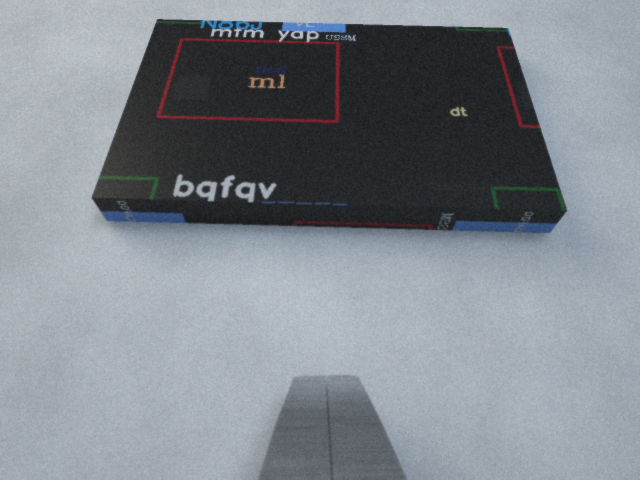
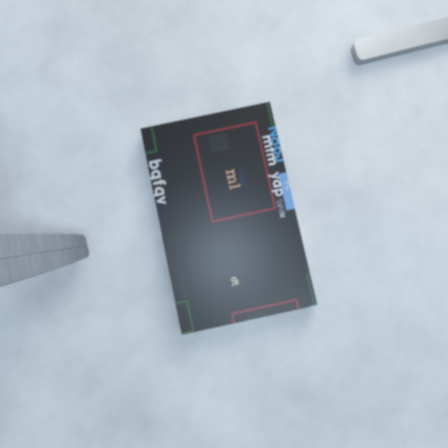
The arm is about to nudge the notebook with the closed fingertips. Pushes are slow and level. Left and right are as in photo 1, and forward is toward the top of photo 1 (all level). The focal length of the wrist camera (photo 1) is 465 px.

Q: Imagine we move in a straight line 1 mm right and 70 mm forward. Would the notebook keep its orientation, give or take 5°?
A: Yes

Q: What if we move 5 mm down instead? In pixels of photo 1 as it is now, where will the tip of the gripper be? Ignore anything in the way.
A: [325, 390]

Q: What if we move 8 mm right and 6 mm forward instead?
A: [358, 357]

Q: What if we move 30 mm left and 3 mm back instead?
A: [192, 399]
